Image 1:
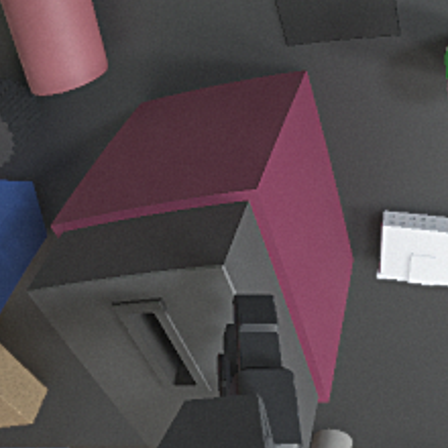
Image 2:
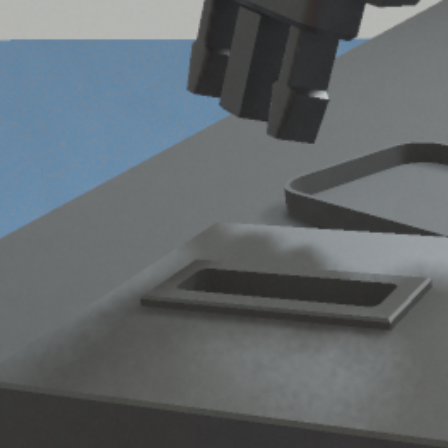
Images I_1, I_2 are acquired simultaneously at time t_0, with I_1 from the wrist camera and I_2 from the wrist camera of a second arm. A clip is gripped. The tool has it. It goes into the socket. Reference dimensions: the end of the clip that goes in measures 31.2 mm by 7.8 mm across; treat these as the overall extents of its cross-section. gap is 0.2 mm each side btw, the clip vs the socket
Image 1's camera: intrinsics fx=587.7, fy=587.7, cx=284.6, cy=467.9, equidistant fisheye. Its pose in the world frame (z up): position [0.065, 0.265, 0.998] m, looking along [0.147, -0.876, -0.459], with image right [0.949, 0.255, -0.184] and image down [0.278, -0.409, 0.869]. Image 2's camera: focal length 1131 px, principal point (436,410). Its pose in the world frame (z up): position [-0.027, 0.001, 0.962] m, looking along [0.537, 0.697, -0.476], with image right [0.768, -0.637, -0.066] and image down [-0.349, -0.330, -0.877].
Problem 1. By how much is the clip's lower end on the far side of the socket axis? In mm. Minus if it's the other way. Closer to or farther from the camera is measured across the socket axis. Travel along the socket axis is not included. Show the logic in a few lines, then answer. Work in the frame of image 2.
Image 2: leading end at (248,115), socket at (284,286)
Image 1: leading end at (242,329), socket at (163,351)
Let g be the gap along the axis, d the offset away from image 2's camera, and s the offset to the right in image 2
s ≈ -1.8 mm
In image 2 it looks 28.5 mm out along the axis: 0.93 g + 0.37 d = 28.5
In image 1 it looks -10.3 mm out along the axis: 0.82 g - 0.53 d + 0.22 s = -10.3
Solving: g = 14.4 mm, d = 40.9 mm
Answer: 40.9
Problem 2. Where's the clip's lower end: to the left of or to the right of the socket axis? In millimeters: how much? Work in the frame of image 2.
1.8 mm left
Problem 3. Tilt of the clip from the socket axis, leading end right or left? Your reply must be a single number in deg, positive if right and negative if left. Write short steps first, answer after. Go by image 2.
Leading end at (248,115)
10 mm back along its center line: (261,55)
If it were straight, that would be at (239,53)
The difference has a component of 22.0 px right
At about 6.23 px/mm, that's 22.0 / 6.23 = 3.5 mm
Its tail end leans asin(3.5 / 10) = 20° that way, so its leading end points left
Answer: -20
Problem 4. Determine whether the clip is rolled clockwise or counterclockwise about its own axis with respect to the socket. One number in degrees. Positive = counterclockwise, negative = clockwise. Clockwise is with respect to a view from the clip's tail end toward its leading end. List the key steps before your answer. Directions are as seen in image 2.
Across its leading end, its midline runs from (228,112) to (267,118)
Matched to the socket, that would run from (236,116) to (259,115)
So it's rolled about 28° clockwise
Answer: -28
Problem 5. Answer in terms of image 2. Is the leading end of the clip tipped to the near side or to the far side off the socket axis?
near side
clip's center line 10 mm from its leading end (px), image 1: (246,371)
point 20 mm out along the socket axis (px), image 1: (141,411)
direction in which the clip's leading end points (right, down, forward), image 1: [-0.11, -0.96, 0.26]
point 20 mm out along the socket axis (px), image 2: (265,145)
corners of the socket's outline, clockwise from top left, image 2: (172,289), (202,267), (400,284), (376,307)
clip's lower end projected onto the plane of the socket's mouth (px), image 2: (260,200)
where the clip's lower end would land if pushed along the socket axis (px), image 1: (257,283)
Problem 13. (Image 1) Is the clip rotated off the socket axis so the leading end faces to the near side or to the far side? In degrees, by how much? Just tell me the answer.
7° to the near side
